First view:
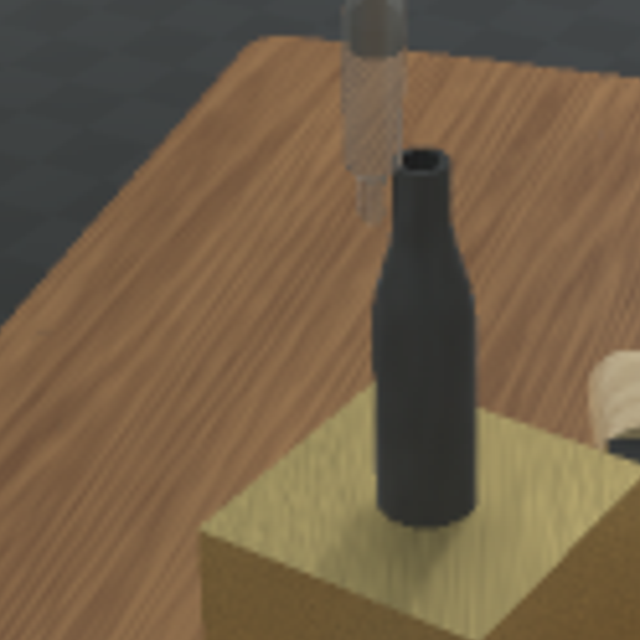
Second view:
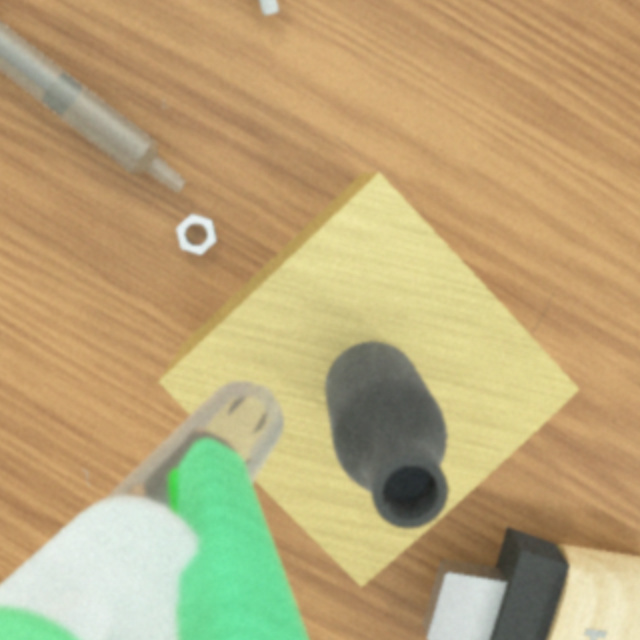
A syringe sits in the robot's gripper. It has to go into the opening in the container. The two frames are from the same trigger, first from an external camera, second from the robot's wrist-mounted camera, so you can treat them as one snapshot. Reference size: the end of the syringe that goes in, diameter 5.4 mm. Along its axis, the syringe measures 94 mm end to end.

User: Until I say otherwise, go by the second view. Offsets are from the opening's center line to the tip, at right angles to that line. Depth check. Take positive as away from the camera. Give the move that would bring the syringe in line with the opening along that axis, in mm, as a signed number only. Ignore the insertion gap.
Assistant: +18.7

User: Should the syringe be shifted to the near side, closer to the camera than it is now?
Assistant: No

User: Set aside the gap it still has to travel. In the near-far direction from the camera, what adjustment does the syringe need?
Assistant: Move it farther from the camera.

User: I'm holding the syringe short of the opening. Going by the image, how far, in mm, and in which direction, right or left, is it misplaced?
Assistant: 20.1 mm, left

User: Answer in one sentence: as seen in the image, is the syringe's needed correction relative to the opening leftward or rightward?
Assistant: Its needed correction is rightward.

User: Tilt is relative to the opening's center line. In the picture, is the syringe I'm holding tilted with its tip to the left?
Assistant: No

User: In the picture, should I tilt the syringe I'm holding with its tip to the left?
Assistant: Yes
